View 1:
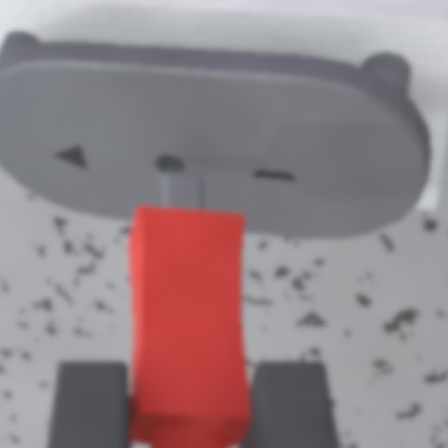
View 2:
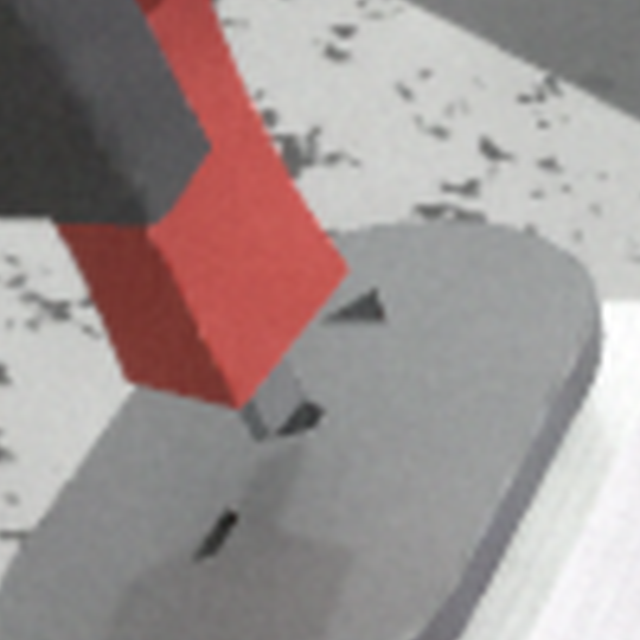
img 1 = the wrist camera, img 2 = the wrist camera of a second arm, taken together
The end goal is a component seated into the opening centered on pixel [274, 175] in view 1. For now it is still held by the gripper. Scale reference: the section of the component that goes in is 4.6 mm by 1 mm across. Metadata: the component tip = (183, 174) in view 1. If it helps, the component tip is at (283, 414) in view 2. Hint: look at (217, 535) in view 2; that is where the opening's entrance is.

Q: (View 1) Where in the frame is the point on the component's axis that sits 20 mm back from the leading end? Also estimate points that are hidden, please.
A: (186, 345)
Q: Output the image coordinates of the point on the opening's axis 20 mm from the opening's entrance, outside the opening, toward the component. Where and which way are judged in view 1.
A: (238, 339)
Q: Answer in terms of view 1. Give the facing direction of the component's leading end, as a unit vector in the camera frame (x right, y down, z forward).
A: [0.00, -0.91, 0.42]
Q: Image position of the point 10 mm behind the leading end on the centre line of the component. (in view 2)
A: (216, 287)
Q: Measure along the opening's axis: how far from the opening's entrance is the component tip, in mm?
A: 1.4 mm
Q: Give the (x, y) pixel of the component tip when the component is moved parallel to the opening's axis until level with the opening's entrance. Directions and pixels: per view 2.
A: (289, 435)
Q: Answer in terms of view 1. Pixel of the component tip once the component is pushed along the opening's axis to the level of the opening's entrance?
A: (186, 164)
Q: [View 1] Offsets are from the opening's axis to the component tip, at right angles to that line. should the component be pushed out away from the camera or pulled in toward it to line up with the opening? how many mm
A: pulled in toward the camera, 1.8 mm
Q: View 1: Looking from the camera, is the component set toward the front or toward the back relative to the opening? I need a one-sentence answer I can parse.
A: It is set toward the back.
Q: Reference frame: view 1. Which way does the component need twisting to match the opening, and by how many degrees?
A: Counterclockwise, 18°
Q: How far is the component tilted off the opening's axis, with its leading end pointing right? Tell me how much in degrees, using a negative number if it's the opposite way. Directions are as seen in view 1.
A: -13
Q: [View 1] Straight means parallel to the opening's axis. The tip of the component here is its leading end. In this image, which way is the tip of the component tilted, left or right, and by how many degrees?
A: Left, 13 degrees
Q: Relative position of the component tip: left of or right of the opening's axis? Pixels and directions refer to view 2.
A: Right
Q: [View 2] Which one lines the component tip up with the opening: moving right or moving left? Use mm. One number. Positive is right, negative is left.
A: -5.2
